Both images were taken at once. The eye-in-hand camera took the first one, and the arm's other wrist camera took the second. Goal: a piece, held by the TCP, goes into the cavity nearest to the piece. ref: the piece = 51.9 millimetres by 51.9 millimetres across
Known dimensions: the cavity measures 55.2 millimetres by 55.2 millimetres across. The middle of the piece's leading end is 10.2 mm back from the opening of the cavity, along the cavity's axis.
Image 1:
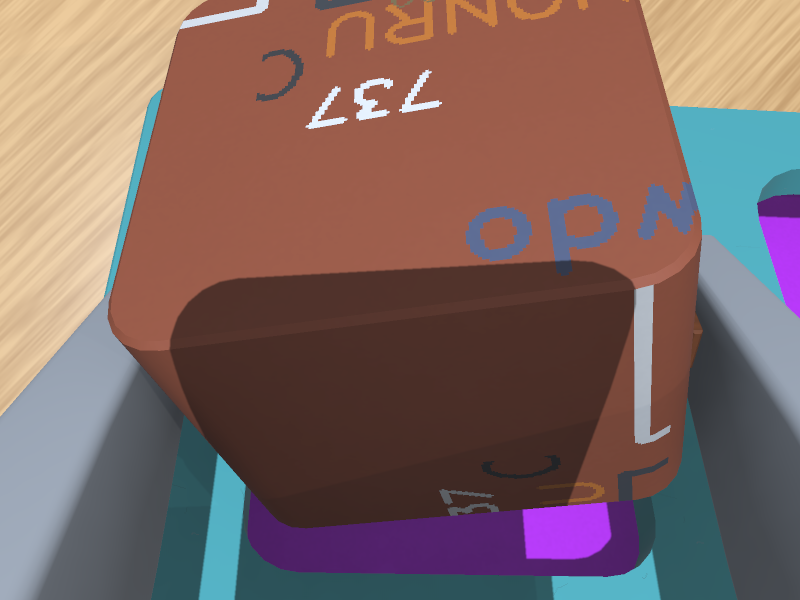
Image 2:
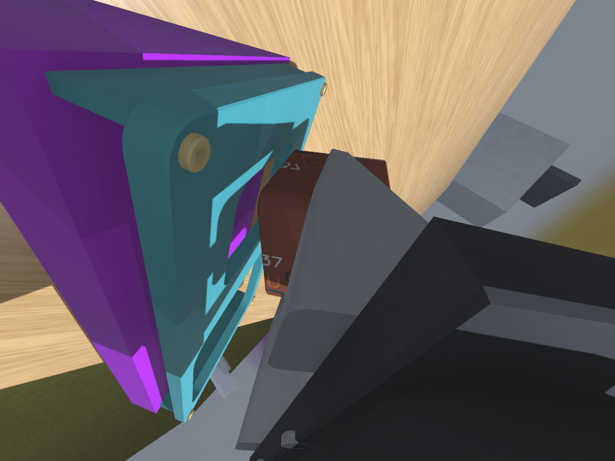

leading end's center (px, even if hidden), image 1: (457, 336)
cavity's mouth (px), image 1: (446, 384)
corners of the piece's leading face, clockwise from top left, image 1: (295, 224), (617, 175), (684, 492), (265, 529)
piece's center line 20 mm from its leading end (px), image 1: (429, 244)
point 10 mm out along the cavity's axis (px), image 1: (455, 349)
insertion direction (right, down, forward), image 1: [-0.07, 0.56, 0.82]
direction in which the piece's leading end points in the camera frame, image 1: [0.22, 0.58, 0.78]
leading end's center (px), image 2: (281, 219)
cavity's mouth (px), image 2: (260, 212)
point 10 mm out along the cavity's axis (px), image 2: (280, 221)
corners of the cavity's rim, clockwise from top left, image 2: (239, 188), (295, 138), (269, 223), (222, 292)
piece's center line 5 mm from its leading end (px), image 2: (292, 221)
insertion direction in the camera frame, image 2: [-0.91, -0.41, -0.01]
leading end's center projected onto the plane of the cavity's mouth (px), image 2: (261, 210)
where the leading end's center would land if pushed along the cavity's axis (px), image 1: (448, 372)
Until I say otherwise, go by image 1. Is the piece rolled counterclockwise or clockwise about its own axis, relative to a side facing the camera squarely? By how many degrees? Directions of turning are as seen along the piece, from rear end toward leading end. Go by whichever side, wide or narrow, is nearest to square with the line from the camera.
12° clockwise
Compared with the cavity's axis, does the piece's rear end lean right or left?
left
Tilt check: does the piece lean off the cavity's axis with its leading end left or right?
right
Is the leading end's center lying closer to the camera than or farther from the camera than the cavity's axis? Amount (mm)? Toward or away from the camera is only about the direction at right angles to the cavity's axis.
1.9 mm farther
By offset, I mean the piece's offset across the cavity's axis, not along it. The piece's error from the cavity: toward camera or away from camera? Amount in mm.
Away from camera, 1.9 mm.
